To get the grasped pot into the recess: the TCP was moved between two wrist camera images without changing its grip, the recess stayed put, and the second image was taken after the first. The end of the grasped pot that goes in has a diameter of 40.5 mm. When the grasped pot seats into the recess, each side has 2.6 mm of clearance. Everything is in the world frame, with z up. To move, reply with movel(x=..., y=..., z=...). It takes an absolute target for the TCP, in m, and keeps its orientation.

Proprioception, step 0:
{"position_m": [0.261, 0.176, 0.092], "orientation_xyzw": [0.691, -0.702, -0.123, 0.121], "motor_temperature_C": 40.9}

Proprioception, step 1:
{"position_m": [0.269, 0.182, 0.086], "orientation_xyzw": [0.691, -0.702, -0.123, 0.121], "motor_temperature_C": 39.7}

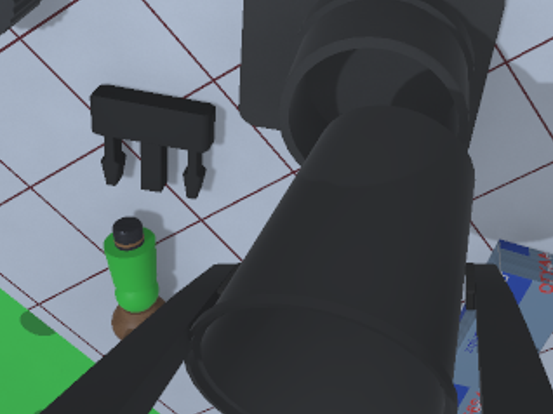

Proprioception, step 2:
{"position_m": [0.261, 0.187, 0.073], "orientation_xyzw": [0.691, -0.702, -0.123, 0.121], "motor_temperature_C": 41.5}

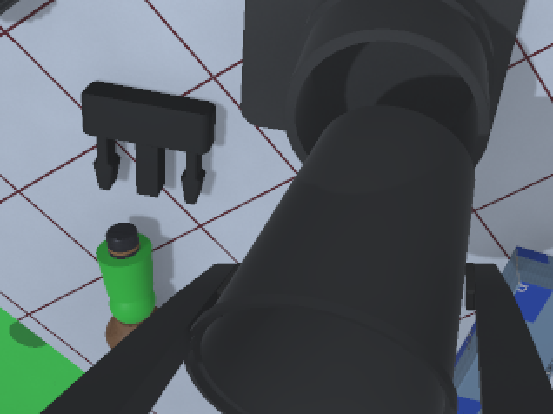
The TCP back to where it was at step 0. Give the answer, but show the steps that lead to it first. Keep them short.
Now at [0.261, 0.187, 0.073]
Move by [0.000, -0.011, 0.019]
x: 0.261 + 0.000 = 0.261
y: 0.187 - 0.011 = 0.176
z: 0.073 + 0.019 = 0.092
So: movel(x=0.261, y=0.176, z=0.092)
